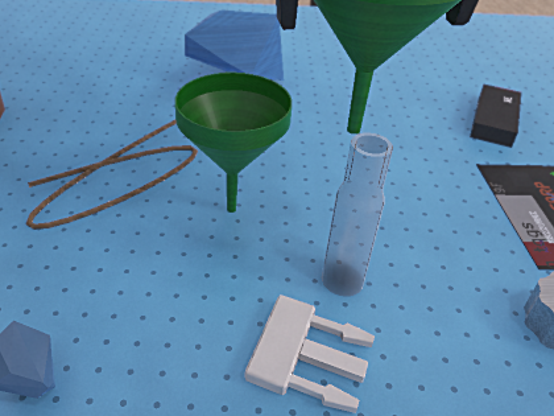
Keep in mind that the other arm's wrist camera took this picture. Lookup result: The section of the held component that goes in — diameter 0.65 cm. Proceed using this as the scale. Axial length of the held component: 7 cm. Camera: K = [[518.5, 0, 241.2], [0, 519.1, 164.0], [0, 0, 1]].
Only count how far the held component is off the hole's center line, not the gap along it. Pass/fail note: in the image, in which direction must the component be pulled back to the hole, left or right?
Right
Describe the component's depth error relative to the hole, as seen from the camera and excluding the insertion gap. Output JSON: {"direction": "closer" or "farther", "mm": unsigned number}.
{"direction": "farther", "mm": 2}
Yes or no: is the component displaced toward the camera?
No
